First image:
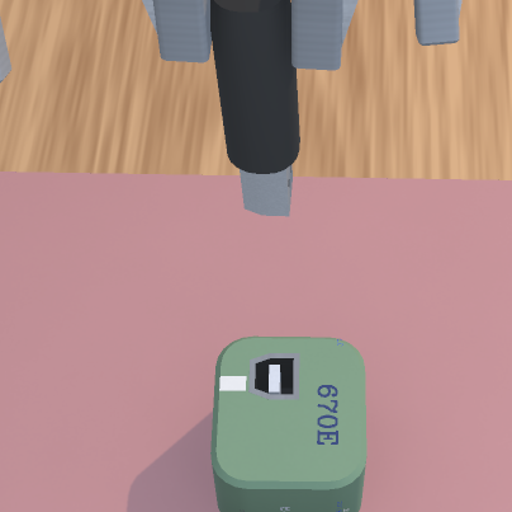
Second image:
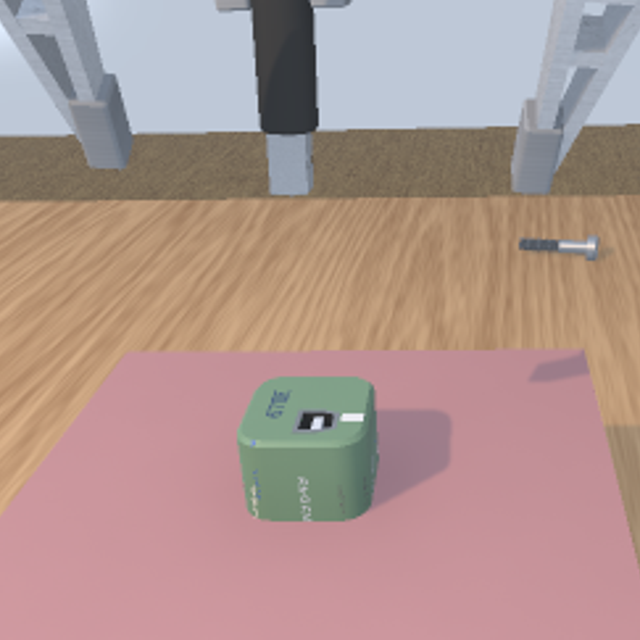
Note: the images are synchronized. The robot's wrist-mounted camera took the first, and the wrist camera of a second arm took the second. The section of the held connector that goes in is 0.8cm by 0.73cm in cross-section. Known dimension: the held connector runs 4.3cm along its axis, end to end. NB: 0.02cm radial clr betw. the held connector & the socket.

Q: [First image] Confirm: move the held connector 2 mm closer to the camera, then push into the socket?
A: Not yet. Tilt the held connector's back end 2° right, pivoting on its tip. Roll it 3° counterclockwise, as seen from its back end. Then make that move, and slide it straight in.

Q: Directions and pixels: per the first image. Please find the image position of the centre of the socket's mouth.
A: [274, 376]

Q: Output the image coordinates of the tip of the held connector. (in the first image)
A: [268, 196]

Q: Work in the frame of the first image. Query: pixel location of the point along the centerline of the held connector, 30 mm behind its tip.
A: [255, 60]

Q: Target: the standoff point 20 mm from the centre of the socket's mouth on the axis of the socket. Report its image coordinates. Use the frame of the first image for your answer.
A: [272, 321]

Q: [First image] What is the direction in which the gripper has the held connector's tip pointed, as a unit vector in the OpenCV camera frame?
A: [0.00, 0.51, 0.86]

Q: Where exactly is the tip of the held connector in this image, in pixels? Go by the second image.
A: [293, 190]

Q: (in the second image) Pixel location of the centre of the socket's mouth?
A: [316, 420]

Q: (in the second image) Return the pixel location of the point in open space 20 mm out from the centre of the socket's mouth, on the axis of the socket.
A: [309, 341]

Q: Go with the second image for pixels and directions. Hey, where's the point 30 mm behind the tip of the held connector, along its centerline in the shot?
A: [284, 29]

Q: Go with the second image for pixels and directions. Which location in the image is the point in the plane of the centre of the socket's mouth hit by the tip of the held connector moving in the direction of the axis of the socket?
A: [315, 424]

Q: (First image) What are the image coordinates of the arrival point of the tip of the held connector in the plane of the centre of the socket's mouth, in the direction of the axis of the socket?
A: [274, 369]

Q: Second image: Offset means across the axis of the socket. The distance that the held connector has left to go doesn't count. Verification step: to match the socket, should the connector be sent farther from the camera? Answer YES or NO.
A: YES

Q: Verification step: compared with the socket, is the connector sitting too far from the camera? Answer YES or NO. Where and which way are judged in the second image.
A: NO
